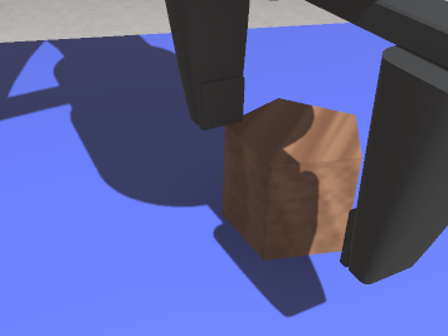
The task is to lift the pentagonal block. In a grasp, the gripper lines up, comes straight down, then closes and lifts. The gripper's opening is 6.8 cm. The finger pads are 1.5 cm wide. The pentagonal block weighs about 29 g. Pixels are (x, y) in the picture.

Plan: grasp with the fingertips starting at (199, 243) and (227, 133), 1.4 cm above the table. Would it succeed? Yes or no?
No
